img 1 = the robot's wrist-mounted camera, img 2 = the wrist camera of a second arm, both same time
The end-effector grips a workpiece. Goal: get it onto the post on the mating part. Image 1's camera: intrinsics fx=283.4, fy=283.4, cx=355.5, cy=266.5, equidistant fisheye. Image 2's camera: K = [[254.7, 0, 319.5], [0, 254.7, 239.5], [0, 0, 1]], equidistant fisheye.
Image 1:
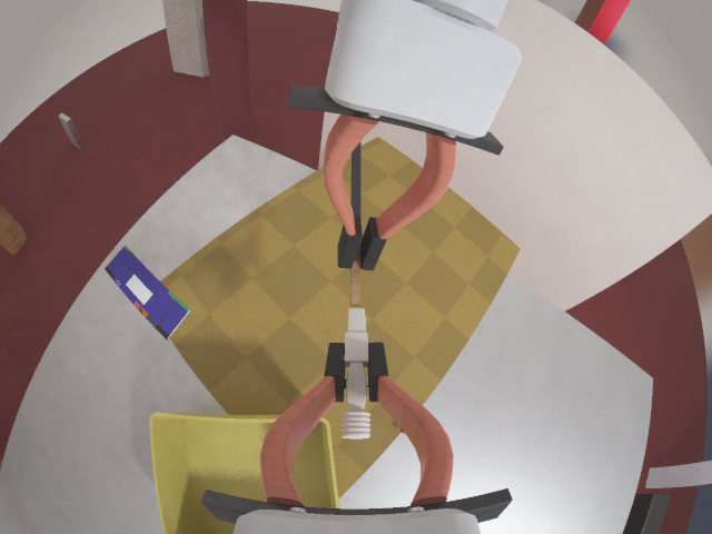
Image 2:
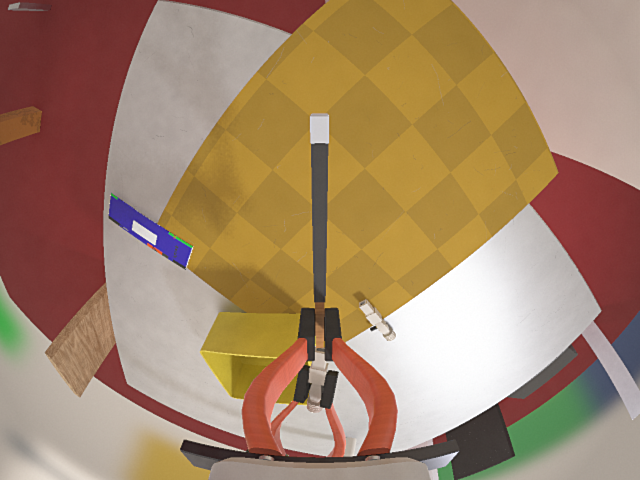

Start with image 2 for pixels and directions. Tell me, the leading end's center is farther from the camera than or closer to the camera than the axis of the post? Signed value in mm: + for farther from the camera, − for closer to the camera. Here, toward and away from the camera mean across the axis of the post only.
-0.9

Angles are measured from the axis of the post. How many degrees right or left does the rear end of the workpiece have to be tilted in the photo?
4° right.

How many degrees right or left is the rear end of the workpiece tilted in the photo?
4° left.

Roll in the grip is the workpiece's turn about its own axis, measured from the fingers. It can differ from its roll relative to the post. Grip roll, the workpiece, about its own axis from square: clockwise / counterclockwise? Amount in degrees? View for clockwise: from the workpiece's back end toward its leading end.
0°

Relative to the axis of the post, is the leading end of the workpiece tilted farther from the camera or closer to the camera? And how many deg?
18° farther

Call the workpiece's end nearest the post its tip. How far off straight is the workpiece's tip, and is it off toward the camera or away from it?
18°, away from the camera

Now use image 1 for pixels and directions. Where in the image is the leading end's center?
[356, 311]

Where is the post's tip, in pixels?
[355, 305]

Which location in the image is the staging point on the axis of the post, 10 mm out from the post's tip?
[355, 320]

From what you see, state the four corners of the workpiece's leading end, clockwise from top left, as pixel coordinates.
[348, 308], [365, 308], [364, 314], [348, 314]

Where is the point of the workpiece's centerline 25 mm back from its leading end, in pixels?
[356, 347]

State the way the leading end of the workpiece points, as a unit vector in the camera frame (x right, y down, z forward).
[0.01, -0.76, 0.65]

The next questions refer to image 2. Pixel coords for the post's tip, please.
[319, 346]

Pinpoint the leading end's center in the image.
[320, 349]

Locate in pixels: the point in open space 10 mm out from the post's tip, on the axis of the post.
[319, 352]

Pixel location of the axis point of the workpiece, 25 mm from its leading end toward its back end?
[318, 371]

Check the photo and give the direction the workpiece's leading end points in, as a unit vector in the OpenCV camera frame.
[0.07, -0.96, -0.28]

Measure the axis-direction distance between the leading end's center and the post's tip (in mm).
4.1

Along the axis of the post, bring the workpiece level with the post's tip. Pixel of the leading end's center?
[320, 347]

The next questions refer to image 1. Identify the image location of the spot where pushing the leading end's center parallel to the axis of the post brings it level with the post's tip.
[356, 305]
